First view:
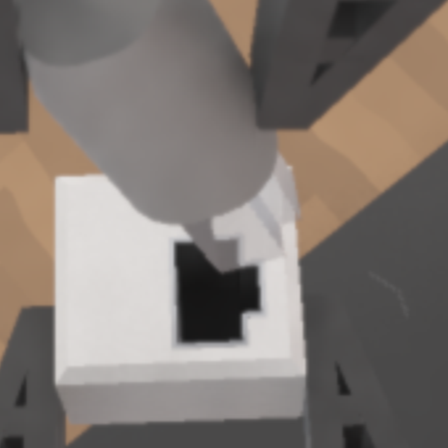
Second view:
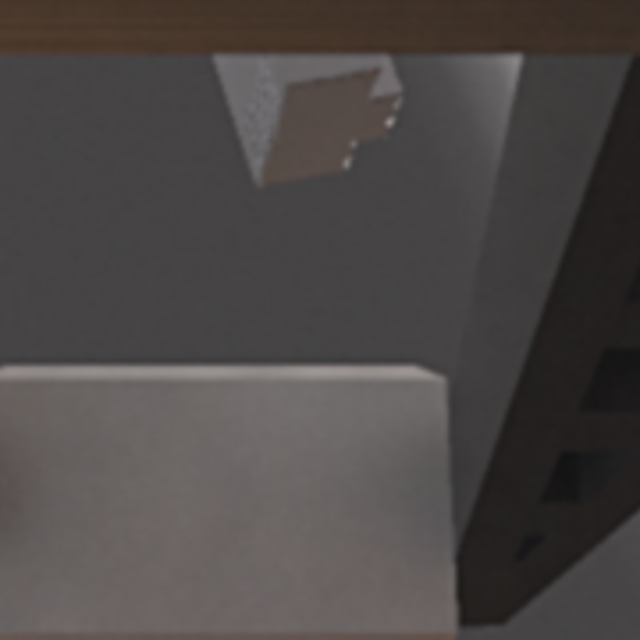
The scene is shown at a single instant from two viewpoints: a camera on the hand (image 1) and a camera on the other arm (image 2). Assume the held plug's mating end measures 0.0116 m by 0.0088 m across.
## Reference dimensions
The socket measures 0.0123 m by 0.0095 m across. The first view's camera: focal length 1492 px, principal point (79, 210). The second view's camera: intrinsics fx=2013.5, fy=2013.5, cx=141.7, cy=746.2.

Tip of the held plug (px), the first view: (244, 212)
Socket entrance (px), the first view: (207, 290)
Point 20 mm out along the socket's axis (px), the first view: (202, 218)
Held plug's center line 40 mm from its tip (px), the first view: (98, 14)
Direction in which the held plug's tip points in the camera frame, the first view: [0.37, 0.38, 0.85]
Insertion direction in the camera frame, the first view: [0.10, 0.41, 0.91]
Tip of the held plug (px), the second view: (318, 131)
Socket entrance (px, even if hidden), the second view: (261, 424)
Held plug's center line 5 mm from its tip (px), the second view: (296, 68)
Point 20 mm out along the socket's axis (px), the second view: (257, 149)
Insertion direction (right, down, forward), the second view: [0.00, 0.96, -0.27]
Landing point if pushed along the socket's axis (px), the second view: (326, 423)
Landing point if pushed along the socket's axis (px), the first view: (244, 290)

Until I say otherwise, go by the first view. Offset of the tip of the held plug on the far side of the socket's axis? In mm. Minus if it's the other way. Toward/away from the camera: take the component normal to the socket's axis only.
-0.1

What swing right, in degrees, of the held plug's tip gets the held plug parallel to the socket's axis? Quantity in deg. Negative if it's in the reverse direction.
-16

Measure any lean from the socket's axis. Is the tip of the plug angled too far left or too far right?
Too far right

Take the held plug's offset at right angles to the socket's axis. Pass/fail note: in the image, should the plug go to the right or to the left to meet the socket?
To the left

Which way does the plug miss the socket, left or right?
right

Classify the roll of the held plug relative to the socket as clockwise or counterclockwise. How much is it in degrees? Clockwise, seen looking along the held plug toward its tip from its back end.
Counterclockwise, 6 degrees

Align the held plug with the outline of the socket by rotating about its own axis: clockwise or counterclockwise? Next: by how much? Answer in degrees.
Clockwise, 6 degrees

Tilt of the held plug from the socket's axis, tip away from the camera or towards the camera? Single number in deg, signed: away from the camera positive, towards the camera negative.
0
